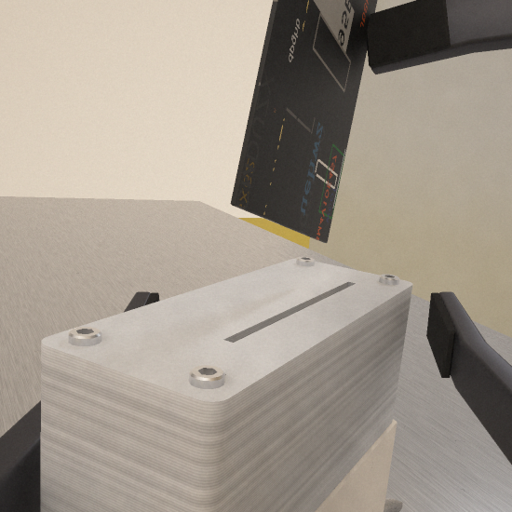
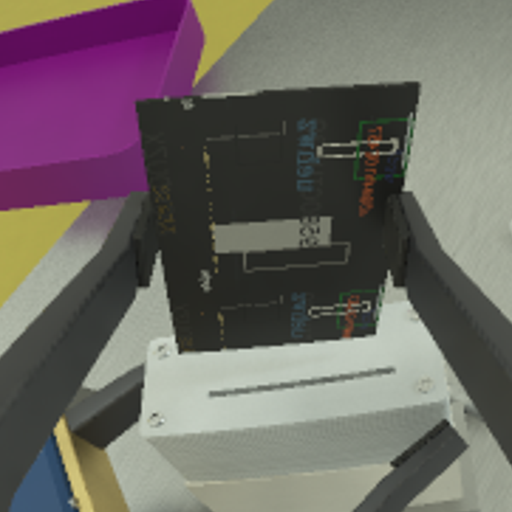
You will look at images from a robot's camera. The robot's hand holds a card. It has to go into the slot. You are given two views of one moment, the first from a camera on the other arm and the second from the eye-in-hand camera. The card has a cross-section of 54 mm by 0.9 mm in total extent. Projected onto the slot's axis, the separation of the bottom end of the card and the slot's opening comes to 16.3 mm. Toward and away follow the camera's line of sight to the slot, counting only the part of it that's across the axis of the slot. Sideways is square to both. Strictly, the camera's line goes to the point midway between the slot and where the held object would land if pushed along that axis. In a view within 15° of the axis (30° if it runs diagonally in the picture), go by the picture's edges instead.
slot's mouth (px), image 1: (301,306)
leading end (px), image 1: (288,228)
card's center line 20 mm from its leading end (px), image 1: (308,132)
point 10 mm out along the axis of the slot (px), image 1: (306,260)
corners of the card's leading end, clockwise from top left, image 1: (233,206), (238,207), (325,242), (322,242)
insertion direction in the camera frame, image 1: [-0.10, 0.97, 0.23]
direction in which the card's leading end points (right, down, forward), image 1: [-0.20, 0.98, -0.01]
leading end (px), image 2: (277,344)
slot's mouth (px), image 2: (299,383)
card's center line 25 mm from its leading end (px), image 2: (278,290)
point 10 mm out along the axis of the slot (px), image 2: (291,367)
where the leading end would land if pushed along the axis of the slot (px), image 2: (292,373)
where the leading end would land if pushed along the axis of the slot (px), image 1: (280,304)

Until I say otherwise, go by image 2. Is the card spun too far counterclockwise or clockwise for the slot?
Counterclockwise

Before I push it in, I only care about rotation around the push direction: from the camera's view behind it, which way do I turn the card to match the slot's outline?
Clockwise

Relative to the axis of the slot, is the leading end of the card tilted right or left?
left

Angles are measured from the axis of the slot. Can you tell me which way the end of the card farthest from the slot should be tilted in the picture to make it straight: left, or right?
Left

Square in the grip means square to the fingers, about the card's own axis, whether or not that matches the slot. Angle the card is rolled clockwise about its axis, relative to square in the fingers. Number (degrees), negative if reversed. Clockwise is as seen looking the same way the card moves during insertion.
-6

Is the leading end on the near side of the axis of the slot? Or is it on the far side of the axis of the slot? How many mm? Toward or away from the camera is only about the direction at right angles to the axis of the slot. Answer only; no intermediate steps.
4.4 mm to the far side
